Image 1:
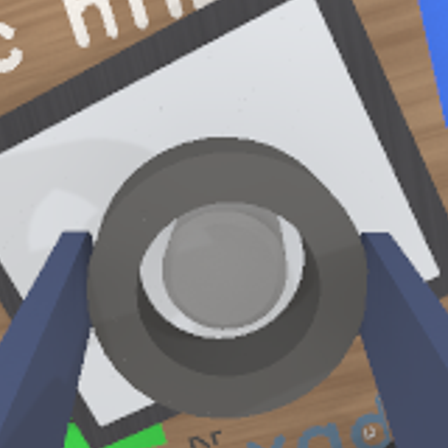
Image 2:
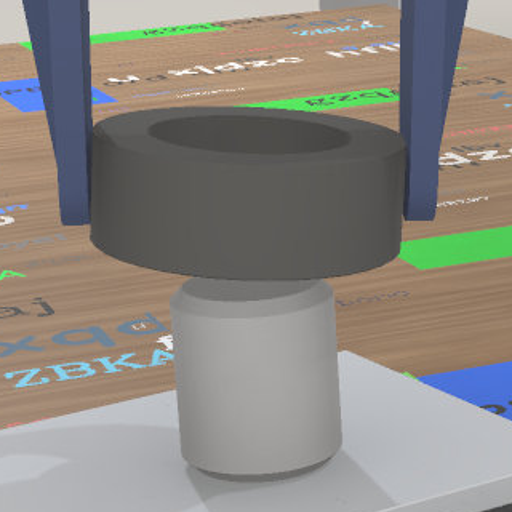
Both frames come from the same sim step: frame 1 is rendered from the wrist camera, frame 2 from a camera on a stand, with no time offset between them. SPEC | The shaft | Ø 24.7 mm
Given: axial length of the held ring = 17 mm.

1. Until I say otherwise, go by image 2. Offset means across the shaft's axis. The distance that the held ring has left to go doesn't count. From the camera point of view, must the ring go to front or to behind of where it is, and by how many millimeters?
To front, 4.3 mm
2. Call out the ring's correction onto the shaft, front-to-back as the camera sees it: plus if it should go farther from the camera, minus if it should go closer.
-4.3 mm
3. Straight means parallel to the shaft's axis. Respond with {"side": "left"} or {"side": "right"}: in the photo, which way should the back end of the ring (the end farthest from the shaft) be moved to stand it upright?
{"side": "left"}
